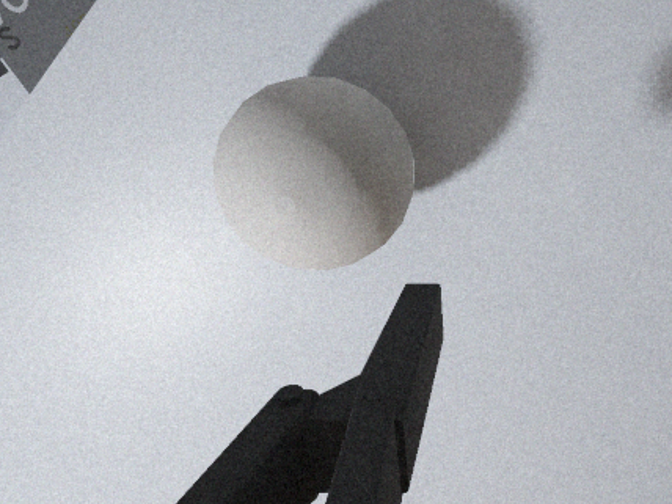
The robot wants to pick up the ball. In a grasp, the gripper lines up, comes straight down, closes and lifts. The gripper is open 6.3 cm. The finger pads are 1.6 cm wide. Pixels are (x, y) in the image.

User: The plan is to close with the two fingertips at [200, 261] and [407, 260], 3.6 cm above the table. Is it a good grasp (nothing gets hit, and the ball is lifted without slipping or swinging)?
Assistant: No
